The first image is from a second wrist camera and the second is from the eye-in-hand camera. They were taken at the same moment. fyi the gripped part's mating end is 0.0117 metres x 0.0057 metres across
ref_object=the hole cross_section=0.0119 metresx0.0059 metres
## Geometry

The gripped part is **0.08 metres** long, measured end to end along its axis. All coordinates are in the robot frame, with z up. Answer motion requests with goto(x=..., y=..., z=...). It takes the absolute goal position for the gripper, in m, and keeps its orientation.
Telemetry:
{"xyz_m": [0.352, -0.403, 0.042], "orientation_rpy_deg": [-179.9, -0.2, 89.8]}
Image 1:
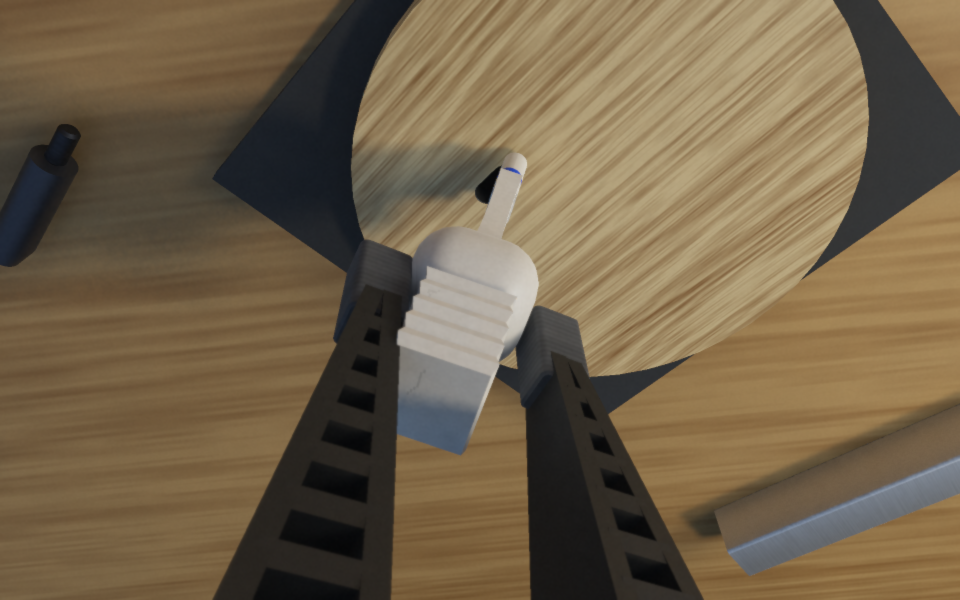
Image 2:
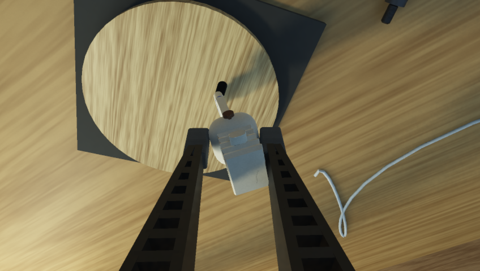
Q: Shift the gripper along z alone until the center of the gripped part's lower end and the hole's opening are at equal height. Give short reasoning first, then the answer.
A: Now at [0.352, -0.403, 0.042]
Move by [0.000, 0.000, -0.002]
x: 0.352 + 0.000 = 0.352
y: -0.403 + 0.000 = -0.403
z: 0.042 - 0.002 = 0.040
Final answer: goto(x=0.352, y=-0.403, z=0.040)
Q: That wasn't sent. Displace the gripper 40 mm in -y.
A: goto(x=0.352, y=-0.443, z=0.042)
